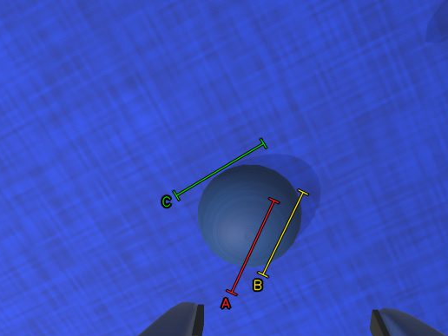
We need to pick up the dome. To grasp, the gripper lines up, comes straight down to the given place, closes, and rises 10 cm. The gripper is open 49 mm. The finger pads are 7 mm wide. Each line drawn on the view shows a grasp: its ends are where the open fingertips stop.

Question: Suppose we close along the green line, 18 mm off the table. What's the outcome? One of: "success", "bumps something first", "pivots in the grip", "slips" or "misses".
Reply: misses
